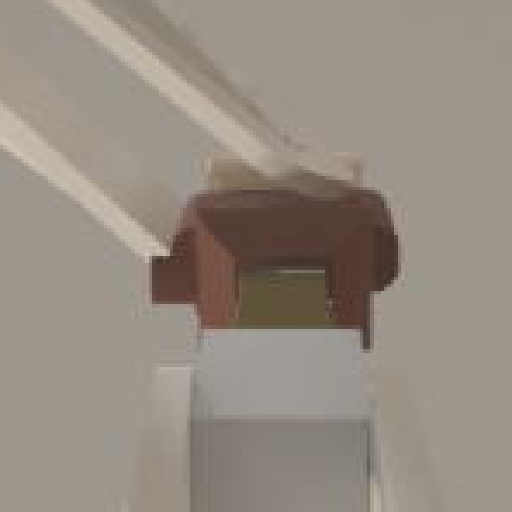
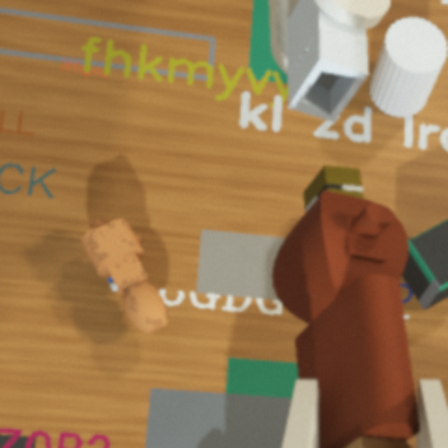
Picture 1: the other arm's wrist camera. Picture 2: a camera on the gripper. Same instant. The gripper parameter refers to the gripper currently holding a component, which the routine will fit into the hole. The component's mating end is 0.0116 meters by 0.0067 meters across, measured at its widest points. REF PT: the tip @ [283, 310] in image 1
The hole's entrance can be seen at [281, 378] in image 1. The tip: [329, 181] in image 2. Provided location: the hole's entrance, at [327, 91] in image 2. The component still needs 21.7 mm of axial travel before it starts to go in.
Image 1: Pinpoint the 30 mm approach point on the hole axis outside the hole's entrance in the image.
[282, 288]
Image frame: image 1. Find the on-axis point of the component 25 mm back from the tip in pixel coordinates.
[284, 264]
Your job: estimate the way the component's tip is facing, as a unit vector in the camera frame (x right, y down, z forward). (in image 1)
[-0.02, 0.25, -0.97]
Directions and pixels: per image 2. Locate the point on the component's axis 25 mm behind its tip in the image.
[343, 298]
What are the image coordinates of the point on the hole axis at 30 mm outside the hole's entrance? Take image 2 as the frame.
[331, 217]
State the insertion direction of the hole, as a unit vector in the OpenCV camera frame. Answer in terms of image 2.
[-0.04, -0.89, 0.45]
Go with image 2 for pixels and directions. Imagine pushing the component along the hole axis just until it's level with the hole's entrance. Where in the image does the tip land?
[326, 92]
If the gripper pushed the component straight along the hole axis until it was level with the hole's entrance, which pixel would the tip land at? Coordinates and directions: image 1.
[282, 377]
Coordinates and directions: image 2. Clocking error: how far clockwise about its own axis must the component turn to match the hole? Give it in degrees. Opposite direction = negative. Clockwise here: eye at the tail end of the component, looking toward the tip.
-1
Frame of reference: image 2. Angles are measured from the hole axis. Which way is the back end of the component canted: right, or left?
It's canted right.
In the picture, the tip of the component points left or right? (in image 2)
left
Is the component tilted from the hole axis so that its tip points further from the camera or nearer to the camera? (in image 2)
Nearer
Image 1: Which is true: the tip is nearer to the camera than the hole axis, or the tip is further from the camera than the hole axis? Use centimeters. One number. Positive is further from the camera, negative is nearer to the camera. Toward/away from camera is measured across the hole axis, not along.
-0.01
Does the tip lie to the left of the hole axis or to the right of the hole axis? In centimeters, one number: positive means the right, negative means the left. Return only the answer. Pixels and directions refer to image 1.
0.01
